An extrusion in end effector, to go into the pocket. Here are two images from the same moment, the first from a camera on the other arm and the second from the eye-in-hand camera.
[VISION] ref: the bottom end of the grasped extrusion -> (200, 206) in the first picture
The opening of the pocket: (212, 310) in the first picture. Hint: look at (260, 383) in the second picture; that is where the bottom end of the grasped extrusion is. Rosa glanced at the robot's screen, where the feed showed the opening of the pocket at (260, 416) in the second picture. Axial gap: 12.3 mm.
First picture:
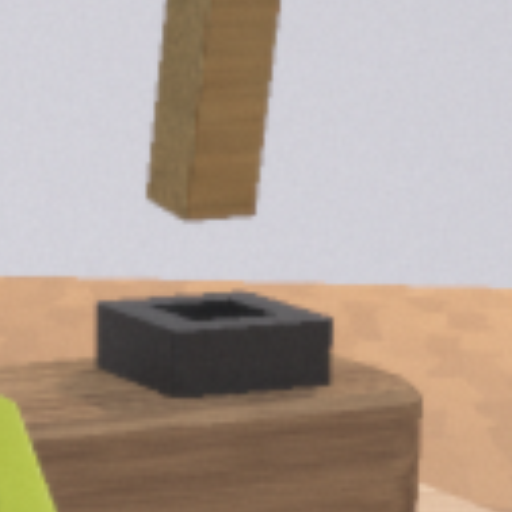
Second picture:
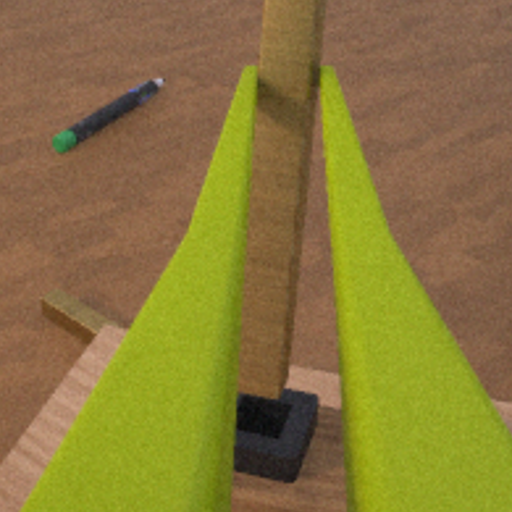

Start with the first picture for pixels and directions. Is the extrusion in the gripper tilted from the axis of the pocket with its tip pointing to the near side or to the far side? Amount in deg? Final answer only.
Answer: 9° to the far side
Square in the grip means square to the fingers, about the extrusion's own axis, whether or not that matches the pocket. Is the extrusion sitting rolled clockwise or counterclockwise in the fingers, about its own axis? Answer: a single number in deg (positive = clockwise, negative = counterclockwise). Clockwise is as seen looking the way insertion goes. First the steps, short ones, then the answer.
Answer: Across its tip, its midline runs from (163, 209) to (235, 203)
Square in the fingers, that would run from (169, 212) to (230, 200)
So it's rolled about 13° clockwise
Final answer: +13
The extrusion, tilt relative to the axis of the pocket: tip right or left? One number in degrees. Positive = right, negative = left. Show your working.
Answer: Tip at (200, 206)
20 mm back along its center line: (218, 43)
If it were straight, that would be at (204, 38)
The difference has a component of 13.5 px right
At about 8.56 px/mm, that's 13.5 / 8.56 = 1.6 mm
Its top leans asin(1.6 / 20) = 5° that way, so its tip points left
Final answer: -5
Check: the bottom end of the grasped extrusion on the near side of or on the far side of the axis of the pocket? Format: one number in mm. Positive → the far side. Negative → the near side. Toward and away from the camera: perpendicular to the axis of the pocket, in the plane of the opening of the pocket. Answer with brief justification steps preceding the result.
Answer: The first picture: tip at (200, 206), pocket at (212, 310)
The second picture: tip at (260, 383), pocket at (260, 416)
Let g be the gap along the axis, d the offset away from the first picture's camera, and s the offset to the right in the first picture
s ≈ -1.9 mm
In the first picture it looks 12.4 mm out along the axis: 0.98 g + 0.17 d = 12.4
In the second picture it looks -0.2 mm across the axis (right is positive): -0.71 d - 0.7 s = -0.2
Solving: g = 12.3 mm, d = 2.2 mm
Final answer: +2.2
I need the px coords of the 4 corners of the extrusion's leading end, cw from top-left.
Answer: (143, 197), (214, 191), (257, 215), (185, 222)
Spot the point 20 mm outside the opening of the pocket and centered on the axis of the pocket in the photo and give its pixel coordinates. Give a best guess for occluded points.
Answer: (217, 144)
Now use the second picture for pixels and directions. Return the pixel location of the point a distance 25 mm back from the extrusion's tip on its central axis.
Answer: (270, 277)
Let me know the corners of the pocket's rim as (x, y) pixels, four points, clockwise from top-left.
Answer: (243, 394), (293, 404), (278, 438), (227, 427)
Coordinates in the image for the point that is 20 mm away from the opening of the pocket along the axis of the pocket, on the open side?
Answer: (262, 347)
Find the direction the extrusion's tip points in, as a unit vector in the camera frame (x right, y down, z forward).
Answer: [-0.09, 0.97, 0.21]
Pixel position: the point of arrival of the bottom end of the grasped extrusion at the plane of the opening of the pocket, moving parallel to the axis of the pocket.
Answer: (259, 424)
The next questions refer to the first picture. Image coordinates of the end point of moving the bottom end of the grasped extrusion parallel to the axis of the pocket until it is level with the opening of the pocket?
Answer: (197, 306)
